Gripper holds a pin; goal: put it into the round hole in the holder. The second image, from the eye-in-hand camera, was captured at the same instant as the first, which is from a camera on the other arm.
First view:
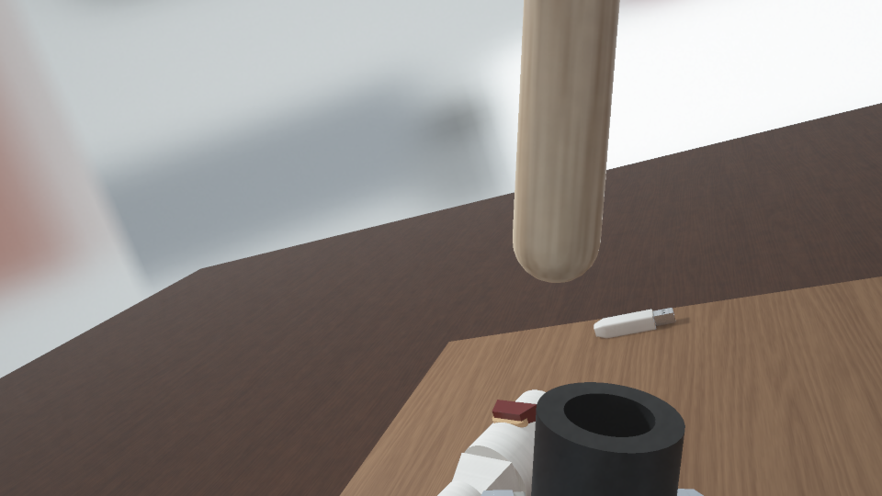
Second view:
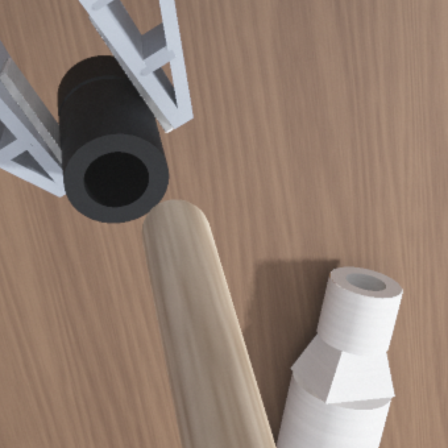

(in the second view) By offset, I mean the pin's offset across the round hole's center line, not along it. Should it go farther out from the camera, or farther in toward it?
Farther out from the camera, 2.3 mm.
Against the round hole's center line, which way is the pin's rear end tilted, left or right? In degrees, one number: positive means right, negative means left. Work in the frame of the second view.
0
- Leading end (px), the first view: (553, 280)
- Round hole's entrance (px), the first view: (609, 413)
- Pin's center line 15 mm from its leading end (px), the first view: (564, 107)
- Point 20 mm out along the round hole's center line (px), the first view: (627, 203)
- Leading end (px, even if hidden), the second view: (171, 214)
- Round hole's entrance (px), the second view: (116, 180)
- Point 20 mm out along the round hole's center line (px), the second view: (132, 277)
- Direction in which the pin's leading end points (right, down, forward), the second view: [-0.03, -0.53, 0.85]
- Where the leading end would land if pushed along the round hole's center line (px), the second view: (156, 156)
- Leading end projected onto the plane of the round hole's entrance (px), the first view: (544, 414)
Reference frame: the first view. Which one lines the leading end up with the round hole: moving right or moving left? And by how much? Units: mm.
5.8 mm right
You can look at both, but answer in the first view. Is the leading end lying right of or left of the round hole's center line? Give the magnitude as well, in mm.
5.8 mm left
